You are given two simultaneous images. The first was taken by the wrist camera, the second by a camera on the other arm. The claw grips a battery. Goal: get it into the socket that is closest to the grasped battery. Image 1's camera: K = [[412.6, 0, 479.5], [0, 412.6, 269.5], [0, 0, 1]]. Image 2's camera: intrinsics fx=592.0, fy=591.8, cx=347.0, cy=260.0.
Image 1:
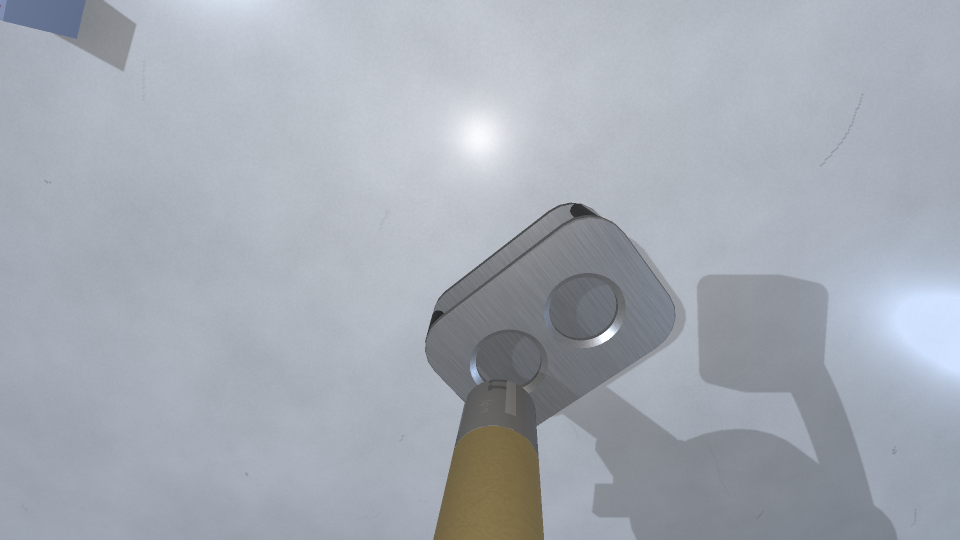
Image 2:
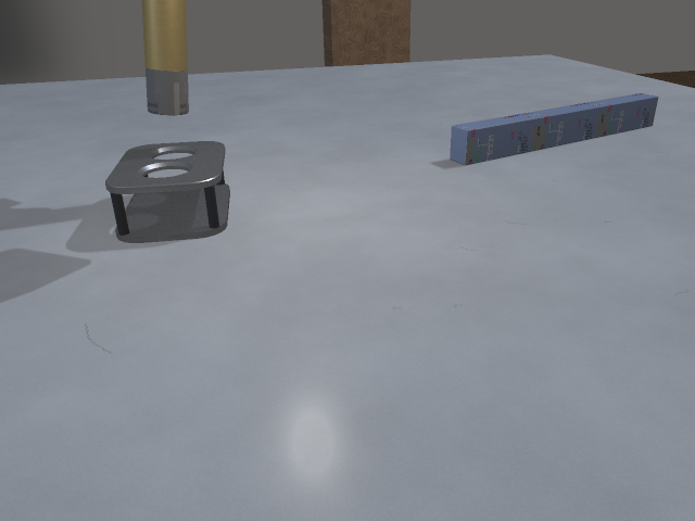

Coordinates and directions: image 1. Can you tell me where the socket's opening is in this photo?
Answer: x=508, y=364
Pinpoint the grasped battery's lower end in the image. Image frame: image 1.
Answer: x=499, y=411
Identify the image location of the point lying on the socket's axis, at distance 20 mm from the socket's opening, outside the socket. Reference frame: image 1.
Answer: x=513, y=401
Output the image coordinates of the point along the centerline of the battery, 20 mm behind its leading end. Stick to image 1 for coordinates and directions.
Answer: x=495, y=457
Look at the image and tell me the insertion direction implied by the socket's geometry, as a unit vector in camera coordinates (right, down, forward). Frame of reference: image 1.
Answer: [0.00, -0.31, 0.95]
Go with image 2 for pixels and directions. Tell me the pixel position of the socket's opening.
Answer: x=172, y=152
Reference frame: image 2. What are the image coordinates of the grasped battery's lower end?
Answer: x=168, y=112
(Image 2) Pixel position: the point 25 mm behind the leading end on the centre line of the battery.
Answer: x=166, y=62
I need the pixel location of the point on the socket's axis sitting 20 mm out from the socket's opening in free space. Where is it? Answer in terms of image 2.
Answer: x=167, y=115
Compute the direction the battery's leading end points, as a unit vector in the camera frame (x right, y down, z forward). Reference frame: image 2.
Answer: [-0.08, 0.91, 0.40]
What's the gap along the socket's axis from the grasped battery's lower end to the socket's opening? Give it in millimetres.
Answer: 20.5 mm
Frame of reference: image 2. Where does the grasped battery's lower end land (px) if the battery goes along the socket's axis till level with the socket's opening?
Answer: x=174, y=149
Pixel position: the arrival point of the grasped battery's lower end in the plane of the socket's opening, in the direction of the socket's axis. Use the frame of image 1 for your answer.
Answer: x=496, y=372
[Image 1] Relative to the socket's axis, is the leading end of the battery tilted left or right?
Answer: Right
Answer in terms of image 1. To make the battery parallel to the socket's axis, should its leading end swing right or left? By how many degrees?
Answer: 5° left
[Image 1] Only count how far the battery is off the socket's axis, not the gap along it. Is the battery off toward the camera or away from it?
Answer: away
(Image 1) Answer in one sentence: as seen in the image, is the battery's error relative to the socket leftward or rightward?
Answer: Its error is leftward.
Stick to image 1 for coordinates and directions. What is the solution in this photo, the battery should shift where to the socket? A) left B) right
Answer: B
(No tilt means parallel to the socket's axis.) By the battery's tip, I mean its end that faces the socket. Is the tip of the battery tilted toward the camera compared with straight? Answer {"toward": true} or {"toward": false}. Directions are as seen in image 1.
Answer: {"toward": false}
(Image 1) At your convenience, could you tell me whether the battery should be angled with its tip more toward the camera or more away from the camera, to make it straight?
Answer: Toward
